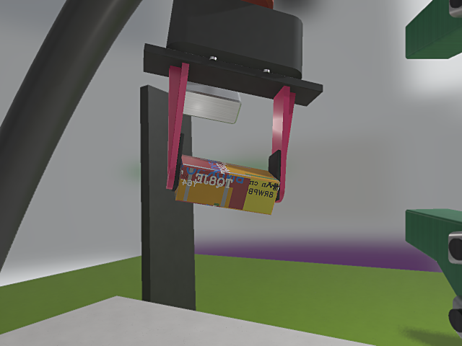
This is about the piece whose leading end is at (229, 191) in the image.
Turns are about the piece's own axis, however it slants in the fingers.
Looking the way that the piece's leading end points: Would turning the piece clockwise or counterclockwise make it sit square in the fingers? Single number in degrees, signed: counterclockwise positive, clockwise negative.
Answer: -1.9
